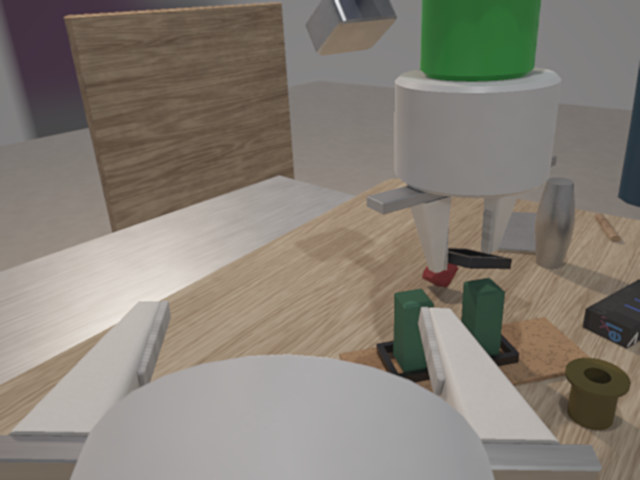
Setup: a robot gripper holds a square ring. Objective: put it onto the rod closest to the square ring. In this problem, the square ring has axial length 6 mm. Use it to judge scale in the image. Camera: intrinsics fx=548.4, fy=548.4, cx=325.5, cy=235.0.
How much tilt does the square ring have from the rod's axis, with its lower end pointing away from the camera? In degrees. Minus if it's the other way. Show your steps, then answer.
If it were straight, the square ring would be seen about 63° from end-on
It's seen about 83° from end-on
Its tail end leans 83 - 63 = 20° farther from the camera, so its lower end points closer to the camera
Answer: -20
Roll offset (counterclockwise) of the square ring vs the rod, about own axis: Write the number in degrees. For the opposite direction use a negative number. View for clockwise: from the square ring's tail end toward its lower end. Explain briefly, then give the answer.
Across its lower end, its midline runs from [444, 257] to [490, 269]
Matched to the rod, that would run from [452, 257] to [482, 268]
So it's rolled about 18° counterclockwise
Answer: 18
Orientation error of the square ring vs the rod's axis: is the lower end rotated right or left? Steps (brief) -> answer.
Lower end at [466, 263]
10 mm back along its center line: [469, 245]
If it were straight, that would be at [467, 247]
The difference has a component of 1.3 px right
At about 1.83 px/mm, that's 1.3 / 1.83 = 0.7 mm
Its tail end leans asin(0.7 / 10) = 4° that way, so its lower end points left
Answer: left
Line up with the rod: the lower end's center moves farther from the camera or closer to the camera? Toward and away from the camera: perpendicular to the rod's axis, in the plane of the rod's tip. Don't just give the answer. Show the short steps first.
Lower end at [466, 263], rod at [484, 284]
Gap along the axis ≈ 15.8 mm
Pushed straight on, it lands at [465, 287]
Its miss has a component of 4.0 px closer to the camera
Scale that way ≈ 0.83 px/mm
Offset = 4.0 / 0.83 = 4.8 mm
Answer: farther
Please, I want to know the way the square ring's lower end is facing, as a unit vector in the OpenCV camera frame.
[-0.12, 0.99, 0.10]
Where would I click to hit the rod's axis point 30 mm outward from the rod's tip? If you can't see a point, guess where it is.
[488, 238]
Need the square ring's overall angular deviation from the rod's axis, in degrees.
20
